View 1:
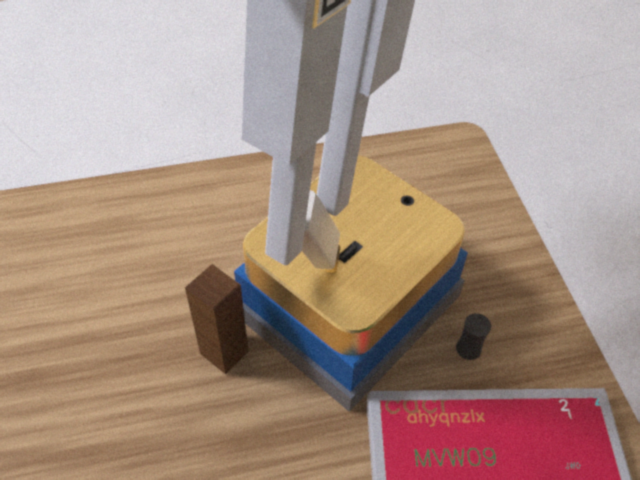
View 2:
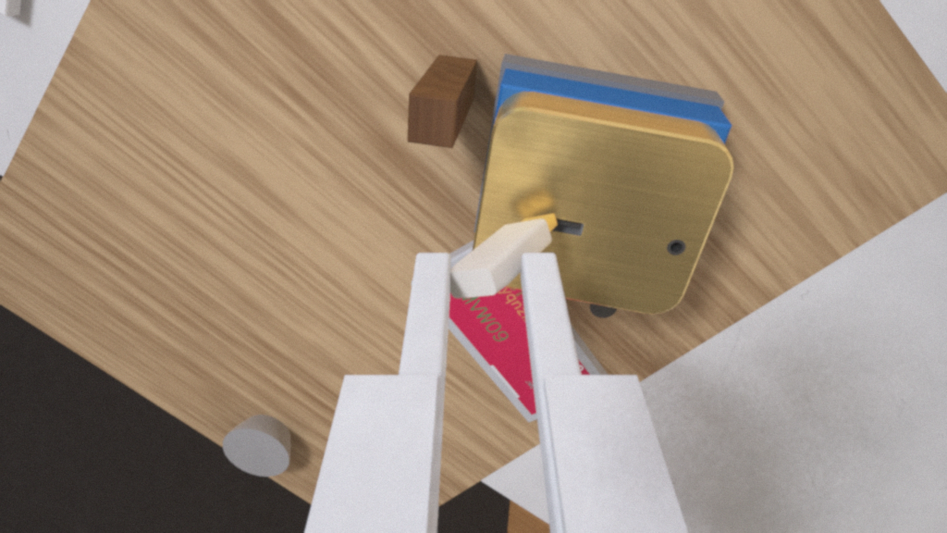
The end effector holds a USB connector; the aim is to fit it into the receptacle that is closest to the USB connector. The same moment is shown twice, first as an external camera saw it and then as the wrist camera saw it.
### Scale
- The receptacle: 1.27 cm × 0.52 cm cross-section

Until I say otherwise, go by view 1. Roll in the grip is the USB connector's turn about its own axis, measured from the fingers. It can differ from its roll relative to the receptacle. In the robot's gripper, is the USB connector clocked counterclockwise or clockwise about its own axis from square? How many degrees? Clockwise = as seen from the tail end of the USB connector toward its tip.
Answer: Counterclockwise, 21°
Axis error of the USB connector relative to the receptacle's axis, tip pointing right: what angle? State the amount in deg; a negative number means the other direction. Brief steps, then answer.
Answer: Tip at [333, 259]
30 mm back along its center line: [316, 233]
If it were straight, that would be at [336, 214]
The difference has a component of 18.4 px left
At about 2.56 px/mm, that's 18.4 / 2.56 = 7.2 mm
Its tail end leans asin(7.2 / 30) = 14° that way, so its tip points right
Answer: 14
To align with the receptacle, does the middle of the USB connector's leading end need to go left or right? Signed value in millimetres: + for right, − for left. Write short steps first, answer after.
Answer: Tip at [333, 259], receptacle at [349, 251]
Gap along the axis ≈ 2.3 mm
Pushed straight in, it lands at [333, 262]
Its miss has a component of 15.6 px left
Scale that way ≈ 2.32 px/mm
Offset = 15.6 / 2.32 = 6.7 mm
Answer: 6.7
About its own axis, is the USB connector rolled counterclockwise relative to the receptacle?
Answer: Yes
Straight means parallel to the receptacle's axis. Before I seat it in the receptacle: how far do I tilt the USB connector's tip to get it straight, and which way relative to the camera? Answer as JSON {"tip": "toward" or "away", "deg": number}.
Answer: {"tip": "toward", "deg": 17}
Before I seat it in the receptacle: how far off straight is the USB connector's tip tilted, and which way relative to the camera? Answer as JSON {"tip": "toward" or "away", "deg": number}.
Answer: {"tip": "away", "deg": 17}
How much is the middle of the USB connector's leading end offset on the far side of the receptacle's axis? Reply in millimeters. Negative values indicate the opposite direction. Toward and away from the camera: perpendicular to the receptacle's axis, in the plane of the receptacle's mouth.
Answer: -6.4
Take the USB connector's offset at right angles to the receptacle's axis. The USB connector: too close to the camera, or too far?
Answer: Too close
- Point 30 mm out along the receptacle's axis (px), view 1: [353, 207]
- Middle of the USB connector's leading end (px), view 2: [541, 221]
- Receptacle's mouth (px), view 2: [565, 226]
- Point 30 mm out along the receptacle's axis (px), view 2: [565, 270]
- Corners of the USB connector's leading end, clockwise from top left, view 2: [524, 218], [554, 213], [557, 224], [528, 229]
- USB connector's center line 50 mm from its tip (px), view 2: [474, 280]
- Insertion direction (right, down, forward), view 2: [0.12, -0.52, 0.84]
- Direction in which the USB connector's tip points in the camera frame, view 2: [0.48, -0.40, 0.78]
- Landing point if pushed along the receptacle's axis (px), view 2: [541, 218]
